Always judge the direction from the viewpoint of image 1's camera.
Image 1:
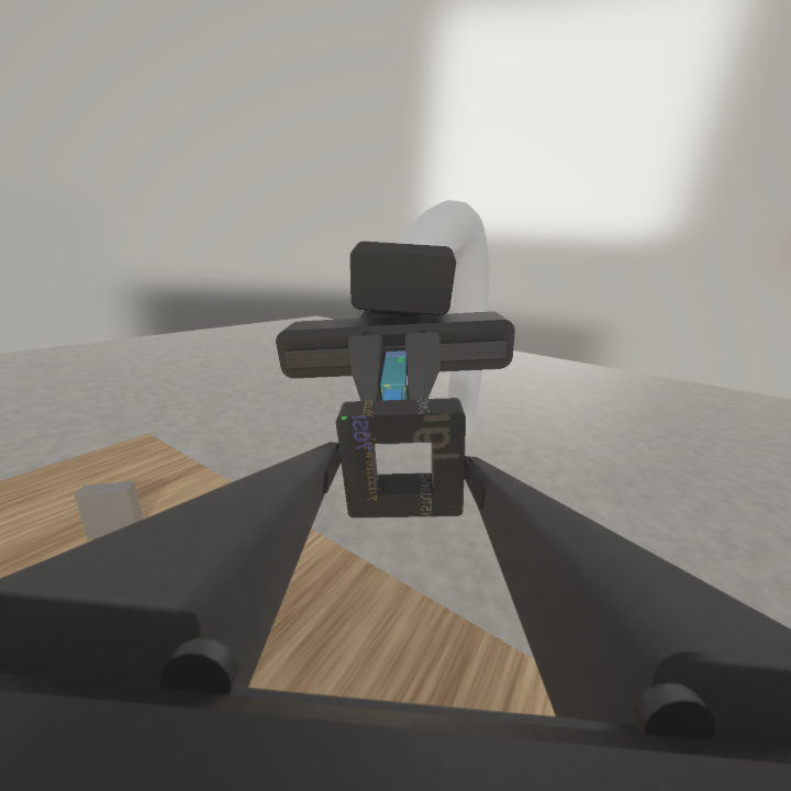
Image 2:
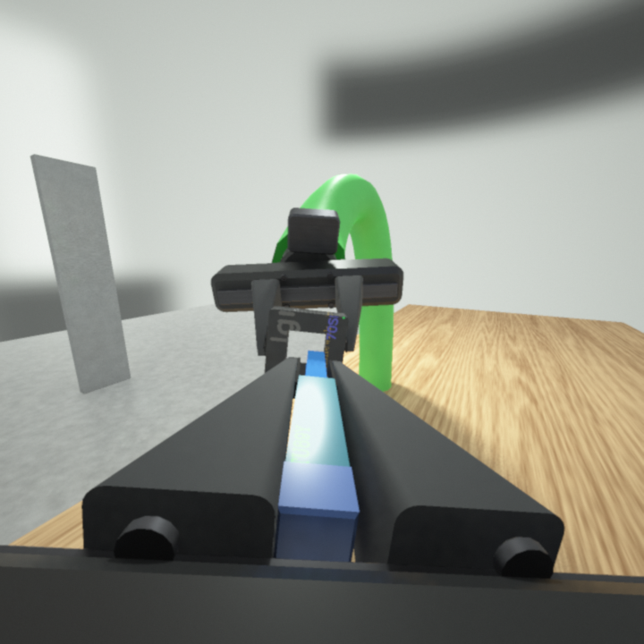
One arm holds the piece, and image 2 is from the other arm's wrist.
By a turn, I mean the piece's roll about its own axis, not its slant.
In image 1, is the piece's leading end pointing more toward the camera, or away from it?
away

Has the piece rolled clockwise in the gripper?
no

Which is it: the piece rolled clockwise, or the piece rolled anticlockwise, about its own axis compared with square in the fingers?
anticlockwise
